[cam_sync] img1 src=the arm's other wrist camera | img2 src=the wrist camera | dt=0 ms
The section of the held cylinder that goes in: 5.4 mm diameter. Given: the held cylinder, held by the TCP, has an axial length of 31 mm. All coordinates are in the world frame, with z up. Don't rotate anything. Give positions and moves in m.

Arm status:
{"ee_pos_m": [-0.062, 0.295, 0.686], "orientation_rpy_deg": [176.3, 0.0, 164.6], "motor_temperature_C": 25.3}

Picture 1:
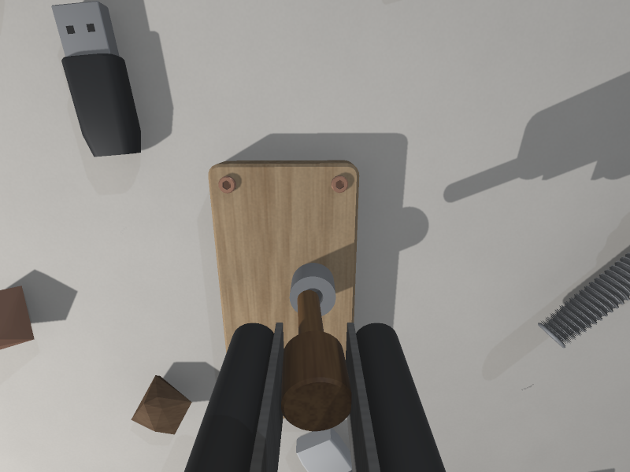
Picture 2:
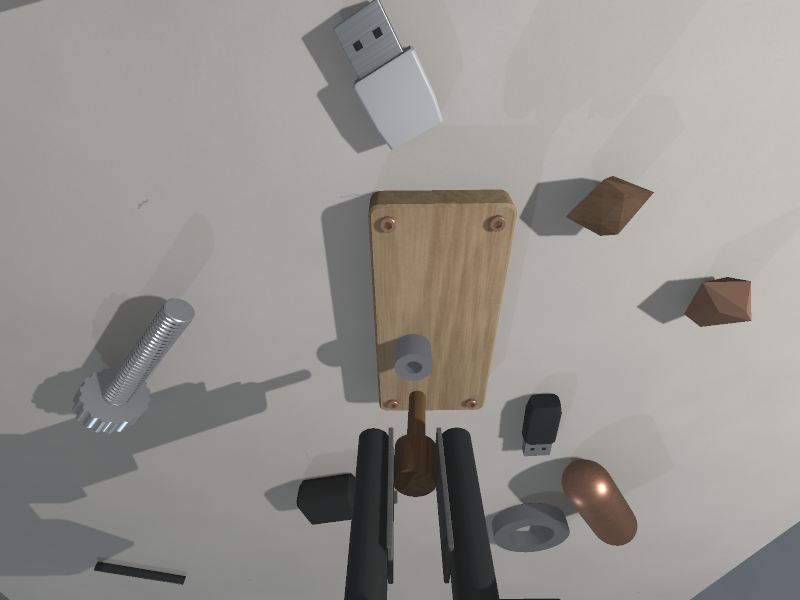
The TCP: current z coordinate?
0.686

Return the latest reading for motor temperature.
25.3 C
